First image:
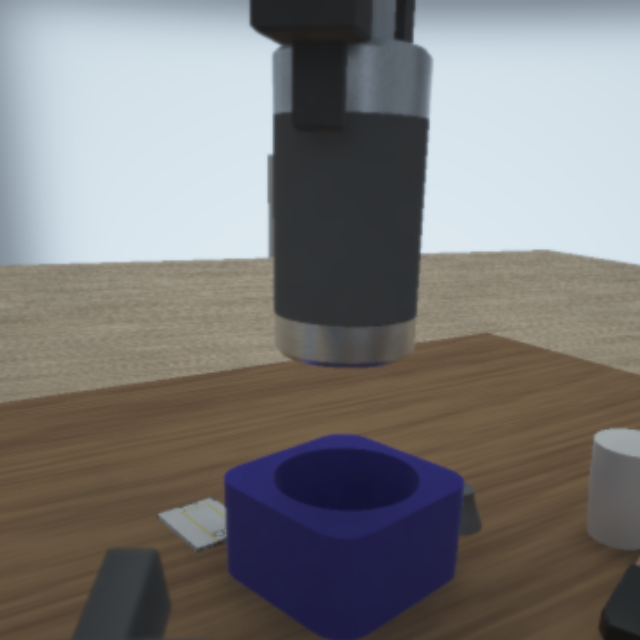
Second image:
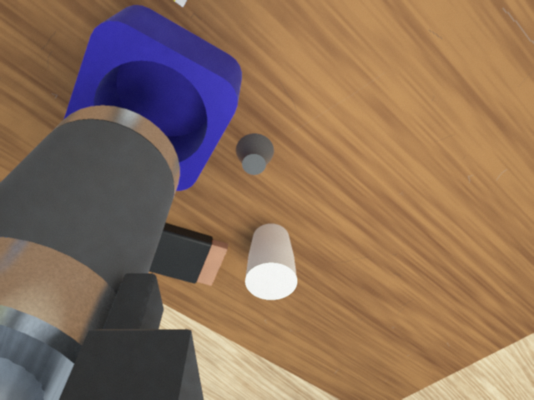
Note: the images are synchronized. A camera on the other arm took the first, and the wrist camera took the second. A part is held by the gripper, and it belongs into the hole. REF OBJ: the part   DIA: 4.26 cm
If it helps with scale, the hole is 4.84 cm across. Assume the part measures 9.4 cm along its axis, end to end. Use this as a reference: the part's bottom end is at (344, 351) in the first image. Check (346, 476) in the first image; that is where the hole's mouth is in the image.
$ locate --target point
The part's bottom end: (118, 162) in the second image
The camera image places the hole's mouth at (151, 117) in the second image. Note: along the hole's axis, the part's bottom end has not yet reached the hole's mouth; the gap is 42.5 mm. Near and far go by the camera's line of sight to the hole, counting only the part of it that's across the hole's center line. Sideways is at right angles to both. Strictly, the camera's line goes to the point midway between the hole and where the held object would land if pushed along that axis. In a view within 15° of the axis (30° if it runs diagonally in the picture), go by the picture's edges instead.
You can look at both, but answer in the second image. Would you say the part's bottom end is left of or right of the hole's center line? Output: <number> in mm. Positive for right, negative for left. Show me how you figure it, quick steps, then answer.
Leading end at (118, 162), hole at (151, 117)
Gap along the axis ≈ 42.5 mm
Pushed straight in, it lands at (148, 113)
Its miss has a component of 4.3 px left
Scale that way ≈ 2.46 px/mm
Offset = 4.3 / 2.46 = 1.7 mm
Answer: -1.7
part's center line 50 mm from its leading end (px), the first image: (349, 177)
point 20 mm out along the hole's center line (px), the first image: (348, 419)
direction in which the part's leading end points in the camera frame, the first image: [-0.03, 0.93, 0.36]
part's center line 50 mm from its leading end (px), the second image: (57, 263)
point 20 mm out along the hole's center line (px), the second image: (139, 137)
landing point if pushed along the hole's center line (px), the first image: (340, 476)
